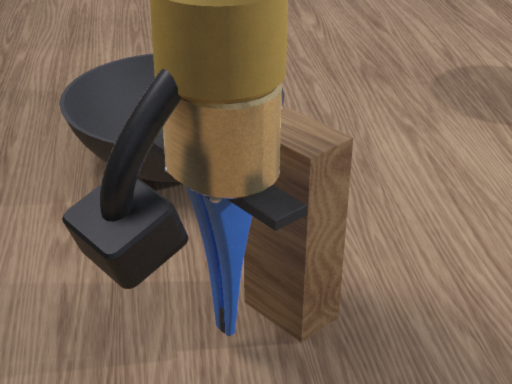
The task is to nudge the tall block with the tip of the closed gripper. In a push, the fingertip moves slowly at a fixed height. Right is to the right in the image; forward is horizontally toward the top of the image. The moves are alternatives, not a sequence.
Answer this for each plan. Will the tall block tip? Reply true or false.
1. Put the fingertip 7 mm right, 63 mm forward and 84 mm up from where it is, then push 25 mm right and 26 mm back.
true
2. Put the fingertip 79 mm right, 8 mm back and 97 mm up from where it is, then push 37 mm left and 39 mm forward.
true
